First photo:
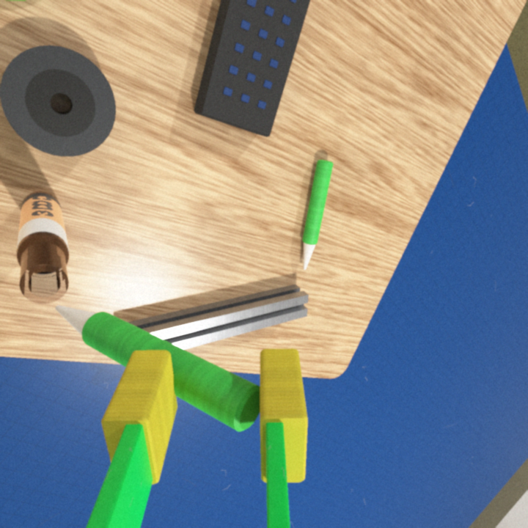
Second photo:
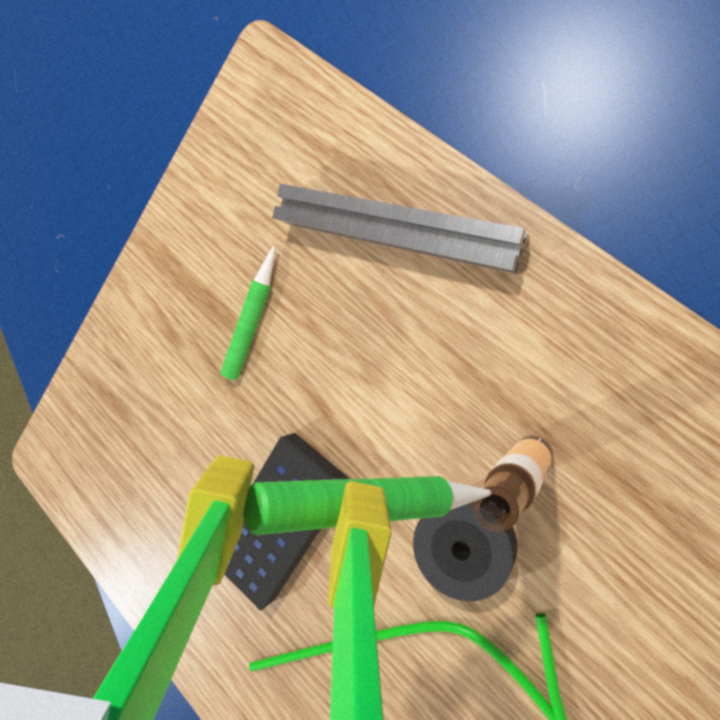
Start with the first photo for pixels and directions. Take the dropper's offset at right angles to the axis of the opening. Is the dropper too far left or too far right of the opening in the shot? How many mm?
Right, 3.7 mm
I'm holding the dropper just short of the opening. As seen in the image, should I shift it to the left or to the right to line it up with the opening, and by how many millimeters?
To the left, 3.7 mm
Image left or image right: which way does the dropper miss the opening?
Image right
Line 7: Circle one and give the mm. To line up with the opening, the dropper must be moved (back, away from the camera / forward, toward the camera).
Forward, toward the camera, 6.4 mm
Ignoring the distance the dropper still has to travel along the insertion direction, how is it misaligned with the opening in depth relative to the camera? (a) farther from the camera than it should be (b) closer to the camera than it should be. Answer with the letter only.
a
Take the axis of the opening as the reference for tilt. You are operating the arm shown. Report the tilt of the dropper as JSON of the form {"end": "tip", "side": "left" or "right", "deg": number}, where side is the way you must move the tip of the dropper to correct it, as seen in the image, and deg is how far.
{"end": "tip", "side": "right", "deg": 28}
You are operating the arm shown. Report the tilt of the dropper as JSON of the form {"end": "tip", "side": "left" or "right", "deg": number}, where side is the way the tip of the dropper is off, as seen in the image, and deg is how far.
{"end": "tip", "side": "left", "deg": 28}
